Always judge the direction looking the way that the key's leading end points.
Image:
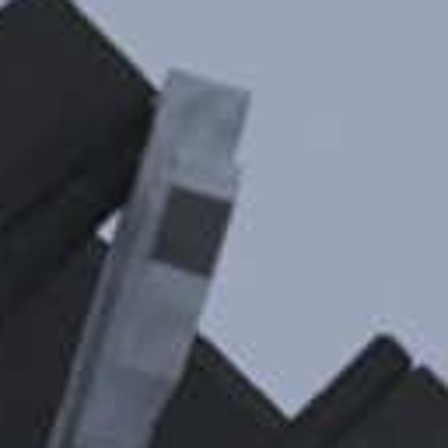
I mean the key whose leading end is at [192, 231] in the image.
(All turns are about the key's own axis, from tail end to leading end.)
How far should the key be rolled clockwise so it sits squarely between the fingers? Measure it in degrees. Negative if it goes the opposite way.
-29
